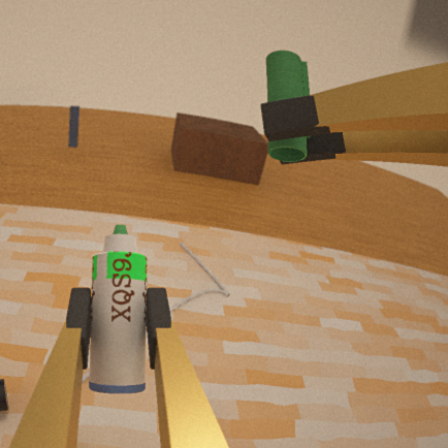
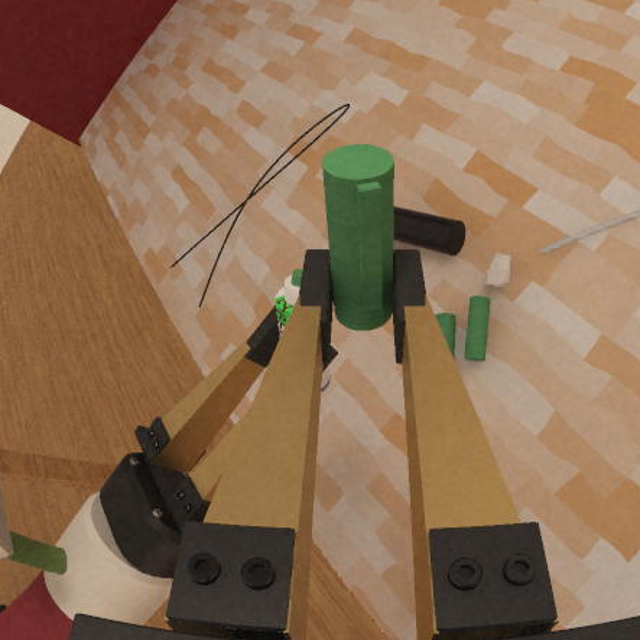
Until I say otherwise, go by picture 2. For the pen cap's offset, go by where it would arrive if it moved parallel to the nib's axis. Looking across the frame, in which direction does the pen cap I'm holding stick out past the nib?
To the right.
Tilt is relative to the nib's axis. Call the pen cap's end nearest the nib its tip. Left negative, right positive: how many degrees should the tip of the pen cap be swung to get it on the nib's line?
-2°
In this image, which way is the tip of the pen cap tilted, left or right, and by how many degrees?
Right, 2 degrees
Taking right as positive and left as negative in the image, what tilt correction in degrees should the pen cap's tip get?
-2°
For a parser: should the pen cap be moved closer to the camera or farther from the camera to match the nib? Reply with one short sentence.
It should be moved farther from the camera.
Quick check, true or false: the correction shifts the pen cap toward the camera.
False
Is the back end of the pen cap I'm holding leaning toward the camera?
Yes.
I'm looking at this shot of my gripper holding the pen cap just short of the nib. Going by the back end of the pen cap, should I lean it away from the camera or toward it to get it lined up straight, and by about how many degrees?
Away from the camera, 7°
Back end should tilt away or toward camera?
away
